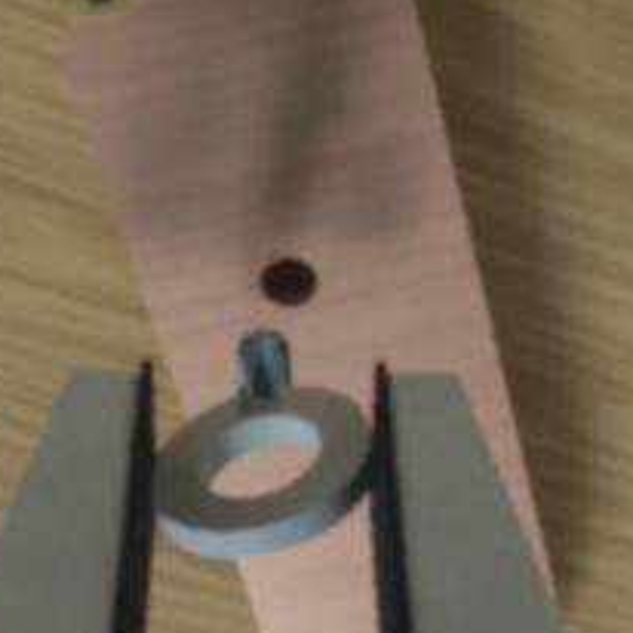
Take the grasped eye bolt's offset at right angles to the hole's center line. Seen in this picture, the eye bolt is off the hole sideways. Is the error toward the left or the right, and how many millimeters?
Toward the left, 2 mm
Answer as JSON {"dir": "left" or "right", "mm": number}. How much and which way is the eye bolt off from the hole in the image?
{"dir": "left", "mm": 2}
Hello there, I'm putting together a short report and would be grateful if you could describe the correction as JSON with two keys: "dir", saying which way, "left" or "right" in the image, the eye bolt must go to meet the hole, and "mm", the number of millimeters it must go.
{"dir": "right", "mm": 2}
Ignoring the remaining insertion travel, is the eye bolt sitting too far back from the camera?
Yes.
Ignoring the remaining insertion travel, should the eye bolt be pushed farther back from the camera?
No.
